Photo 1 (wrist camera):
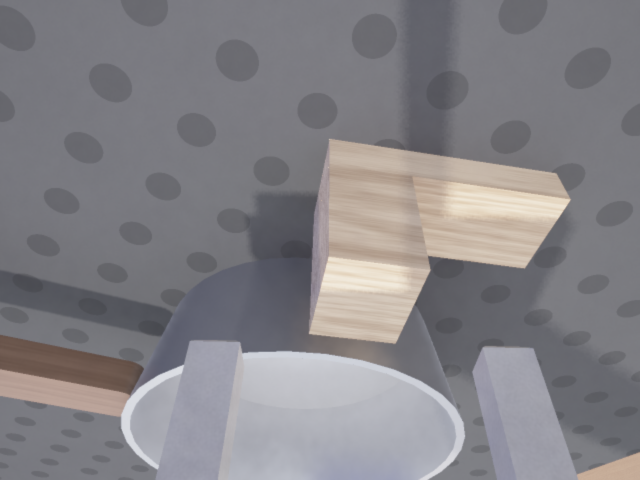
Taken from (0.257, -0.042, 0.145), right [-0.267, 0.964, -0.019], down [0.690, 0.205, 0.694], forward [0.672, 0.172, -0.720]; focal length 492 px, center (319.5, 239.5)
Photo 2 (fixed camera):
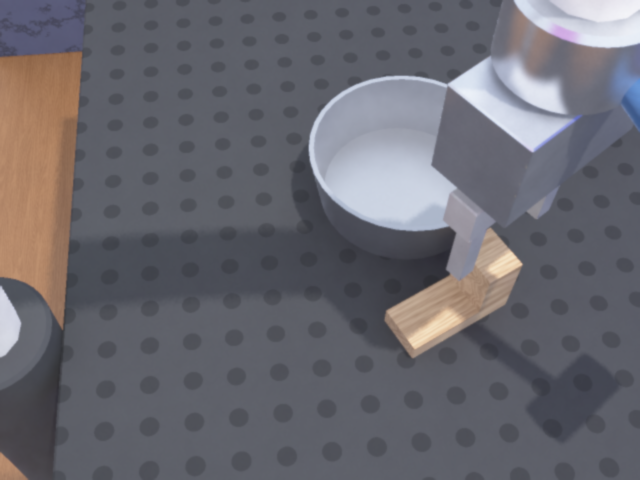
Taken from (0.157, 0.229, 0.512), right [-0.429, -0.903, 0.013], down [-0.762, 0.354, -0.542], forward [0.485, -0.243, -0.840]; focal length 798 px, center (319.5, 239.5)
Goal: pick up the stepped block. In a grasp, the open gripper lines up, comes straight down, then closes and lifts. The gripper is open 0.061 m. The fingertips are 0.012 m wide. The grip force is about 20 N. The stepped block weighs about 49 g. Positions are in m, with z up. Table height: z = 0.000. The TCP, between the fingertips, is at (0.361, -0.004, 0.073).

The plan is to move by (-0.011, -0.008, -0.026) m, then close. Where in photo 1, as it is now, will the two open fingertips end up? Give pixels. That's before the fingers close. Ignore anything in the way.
(233, 247) and (449, 252)

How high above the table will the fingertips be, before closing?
0.047 m

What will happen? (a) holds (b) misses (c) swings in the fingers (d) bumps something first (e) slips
a
